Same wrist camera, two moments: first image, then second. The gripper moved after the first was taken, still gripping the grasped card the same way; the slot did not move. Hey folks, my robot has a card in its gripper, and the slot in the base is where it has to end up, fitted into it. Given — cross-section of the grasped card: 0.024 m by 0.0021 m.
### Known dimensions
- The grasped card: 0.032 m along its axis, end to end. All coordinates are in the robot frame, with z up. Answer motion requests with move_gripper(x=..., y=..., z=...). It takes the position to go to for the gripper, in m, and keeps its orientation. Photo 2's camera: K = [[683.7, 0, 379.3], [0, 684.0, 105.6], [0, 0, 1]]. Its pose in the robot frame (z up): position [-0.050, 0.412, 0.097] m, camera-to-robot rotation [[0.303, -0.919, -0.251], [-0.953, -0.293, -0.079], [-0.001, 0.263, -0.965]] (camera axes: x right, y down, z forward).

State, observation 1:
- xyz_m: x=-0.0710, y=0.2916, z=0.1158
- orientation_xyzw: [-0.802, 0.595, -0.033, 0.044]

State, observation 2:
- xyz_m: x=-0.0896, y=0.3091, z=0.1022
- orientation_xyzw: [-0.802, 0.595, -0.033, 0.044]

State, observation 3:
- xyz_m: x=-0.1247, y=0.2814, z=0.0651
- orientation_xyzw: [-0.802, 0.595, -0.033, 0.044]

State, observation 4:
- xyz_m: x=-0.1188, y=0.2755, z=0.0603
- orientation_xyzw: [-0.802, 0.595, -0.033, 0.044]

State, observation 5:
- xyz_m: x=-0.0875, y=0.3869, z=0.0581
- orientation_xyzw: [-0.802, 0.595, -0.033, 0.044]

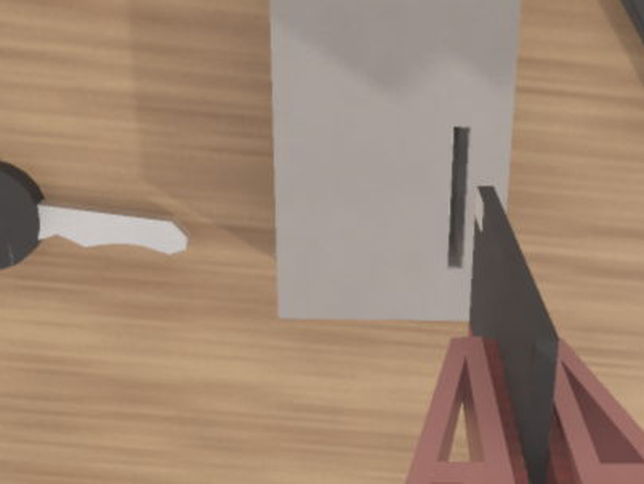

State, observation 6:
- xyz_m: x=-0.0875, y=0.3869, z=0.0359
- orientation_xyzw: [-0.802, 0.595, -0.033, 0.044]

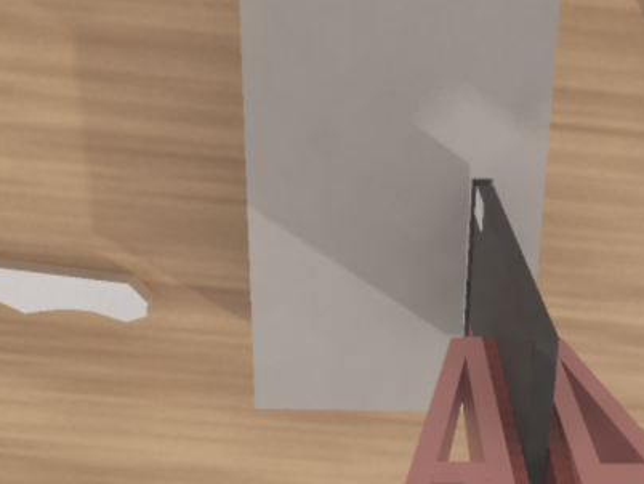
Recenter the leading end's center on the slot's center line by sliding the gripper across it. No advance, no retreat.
move_gripper(x=-0.0876, y=0.3870, z=0.0359)

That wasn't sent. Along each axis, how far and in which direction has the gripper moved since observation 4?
x=0.0313, y=0.1114, z=-0.0244
